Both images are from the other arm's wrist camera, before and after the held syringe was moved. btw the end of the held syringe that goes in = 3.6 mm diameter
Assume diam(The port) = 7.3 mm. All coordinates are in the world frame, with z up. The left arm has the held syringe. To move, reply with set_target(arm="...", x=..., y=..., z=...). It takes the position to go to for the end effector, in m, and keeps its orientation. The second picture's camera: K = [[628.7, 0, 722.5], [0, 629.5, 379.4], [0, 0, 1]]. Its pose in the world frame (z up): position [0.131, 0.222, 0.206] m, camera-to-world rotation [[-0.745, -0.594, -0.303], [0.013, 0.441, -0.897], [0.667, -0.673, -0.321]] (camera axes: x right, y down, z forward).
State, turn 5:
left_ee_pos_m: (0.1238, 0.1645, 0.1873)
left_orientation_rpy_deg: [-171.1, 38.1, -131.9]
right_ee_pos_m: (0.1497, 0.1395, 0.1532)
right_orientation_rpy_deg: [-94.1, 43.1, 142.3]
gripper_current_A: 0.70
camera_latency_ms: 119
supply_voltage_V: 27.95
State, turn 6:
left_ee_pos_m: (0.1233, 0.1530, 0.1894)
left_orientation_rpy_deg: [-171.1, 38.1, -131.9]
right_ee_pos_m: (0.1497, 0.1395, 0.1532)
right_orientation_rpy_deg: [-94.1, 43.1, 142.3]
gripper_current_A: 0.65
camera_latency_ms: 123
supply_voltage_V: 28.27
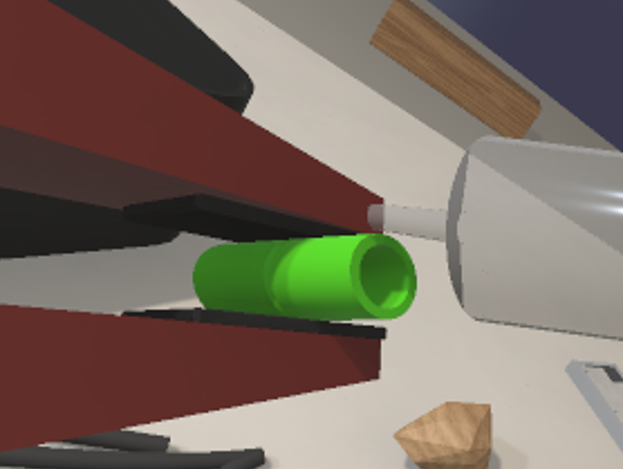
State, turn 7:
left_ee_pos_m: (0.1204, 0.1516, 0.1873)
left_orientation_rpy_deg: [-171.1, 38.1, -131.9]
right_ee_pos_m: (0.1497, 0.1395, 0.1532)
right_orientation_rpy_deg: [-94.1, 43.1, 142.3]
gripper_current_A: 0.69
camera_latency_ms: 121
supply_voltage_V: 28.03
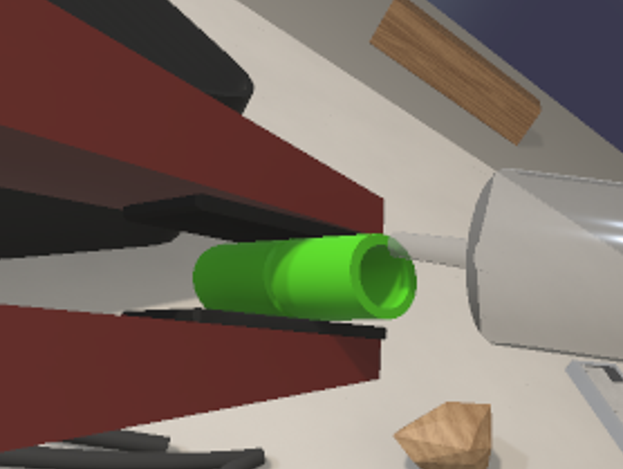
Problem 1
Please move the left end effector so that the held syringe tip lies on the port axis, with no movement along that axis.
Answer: set_target(arm="left", x=0.1185, y=0.1540, z=0.1847)
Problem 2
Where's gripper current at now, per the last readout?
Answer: 0.69 A
